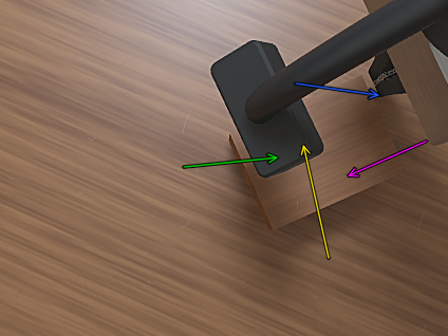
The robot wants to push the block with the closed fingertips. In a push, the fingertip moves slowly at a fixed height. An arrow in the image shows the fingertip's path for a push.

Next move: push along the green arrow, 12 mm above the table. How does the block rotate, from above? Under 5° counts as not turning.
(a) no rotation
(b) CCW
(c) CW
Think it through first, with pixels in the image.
The push goes from (183, 166) to (276, 157).
In the image, it goes mostly right.
The center of mass is at (313, 155).
The push's line passes through the center of mass.
Pushing right, through the center of mass, slides it with almost no turn.
Answer: a
